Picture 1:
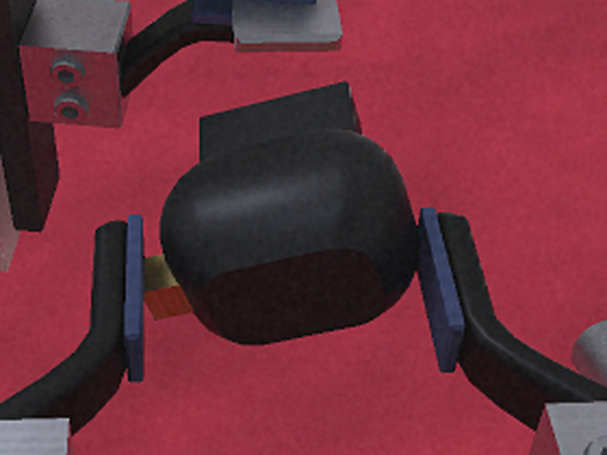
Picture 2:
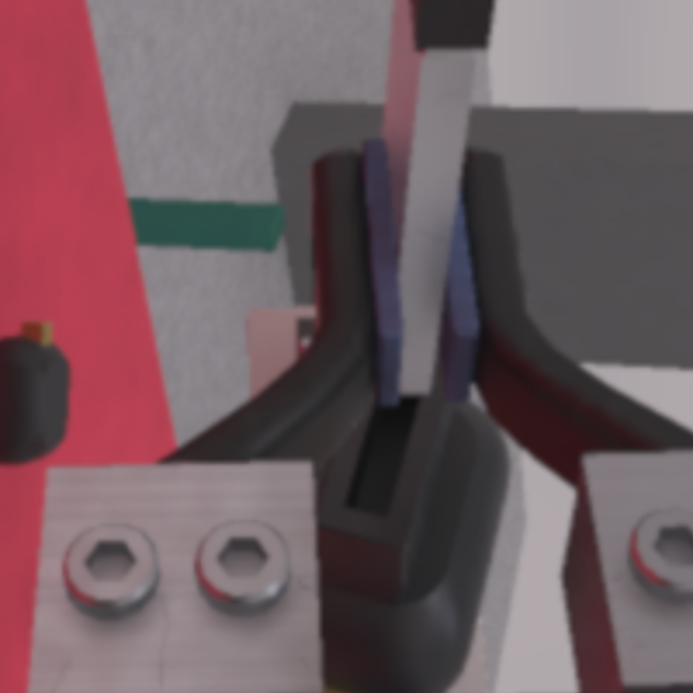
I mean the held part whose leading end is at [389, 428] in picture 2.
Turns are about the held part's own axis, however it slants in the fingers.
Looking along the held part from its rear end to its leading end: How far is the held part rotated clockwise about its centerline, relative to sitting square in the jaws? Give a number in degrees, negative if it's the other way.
-18
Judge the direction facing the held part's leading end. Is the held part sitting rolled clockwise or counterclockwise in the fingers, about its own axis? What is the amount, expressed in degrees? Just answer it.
Clockwise, 18 degrees
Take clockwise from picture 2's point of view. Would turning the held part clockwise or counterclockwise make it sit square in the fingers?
Counterclockwise
